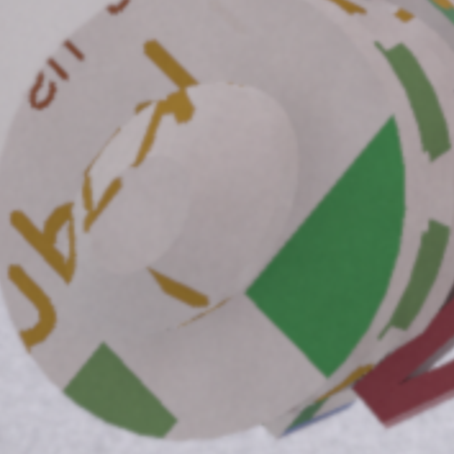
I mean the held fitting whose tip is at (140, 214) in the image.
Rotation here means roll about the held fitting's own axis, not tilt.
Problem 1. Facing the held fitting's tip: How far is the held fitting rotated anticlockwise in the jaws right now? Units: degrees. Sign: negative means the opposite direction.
5

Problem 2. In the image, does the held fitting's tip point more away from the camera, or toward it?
Toward
